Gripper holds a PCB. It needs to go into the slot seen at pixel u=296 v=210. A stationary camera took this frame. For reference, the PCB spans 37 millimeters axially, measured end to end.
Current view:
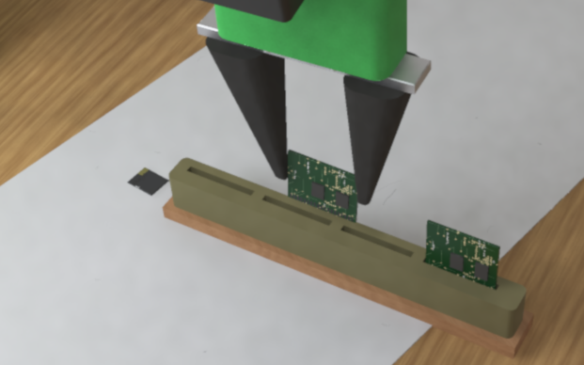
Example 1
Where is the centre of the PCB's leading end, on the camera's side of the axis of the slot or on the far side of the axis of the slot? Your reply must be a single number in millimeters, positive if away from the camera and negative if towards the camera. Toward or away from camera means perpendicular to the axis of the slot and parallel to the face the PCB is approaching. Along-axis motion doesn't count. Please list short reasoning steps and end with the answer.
Lower end at (322,209), slot at (296,210)
Gap along the axis ≈ 11.5 mm
Pushed straight in, it lands at (322,223)
Its miss has a component of 15.2 px towards the camera
Scale that way ≈ 1.35 px/mm
Offset = 15.2 / 1.35 = 11.3 mm
Answer: -11.3
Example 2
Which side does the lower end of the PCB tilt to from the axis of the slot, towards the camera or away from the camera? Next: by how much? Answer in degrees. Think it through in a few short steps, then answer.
If it were straight, the PCB would be seen about 43° from end-on
It's seen about 40° from end-on
Its top leans 43 - 40 = 3° towards the camera, so its lower end points away from the camera
Answer: 3° away
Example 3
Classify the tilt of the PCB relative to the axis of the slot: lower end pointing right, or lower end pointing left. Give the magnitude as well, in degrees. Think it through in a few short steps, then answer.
Lower end at (322,209)
30 mm back along its center line: (323,171)
If it were straight, that would be at (319,168)
The difference has a component of 3.2 px right
At about 1.95 px/mm, that's 3.2 / 1.95 = 1.6 mm
Its top leans asin(1.6 / 30) = 3° that way, so its lower end points left
Answer: 3° left
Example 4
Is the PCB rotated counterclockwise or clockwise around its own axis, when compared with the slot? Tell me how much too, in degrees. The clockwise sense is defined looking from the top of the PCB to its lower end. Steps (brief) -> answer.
Across its lower end, its midline runs from (288,196) to (355,222)
Matched to the slot, that would run from (289,194) to (354,223)
So it's rolled about 3° counterclockwise
Answer: 3° counterclockwise
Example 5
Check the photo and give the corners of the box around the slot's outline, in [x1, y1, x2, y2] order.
[261, 195, 332, 225]
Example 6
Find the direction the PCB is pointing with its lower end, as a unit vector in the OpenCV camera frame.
[-0.06, 0.63, 0.77]
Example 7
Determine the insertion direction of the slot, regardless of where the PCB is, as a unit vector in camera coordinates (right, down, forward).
[0.00, 0.69, 0.73]
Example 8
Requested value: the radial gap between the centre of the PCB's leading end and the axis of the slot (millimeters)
17.6
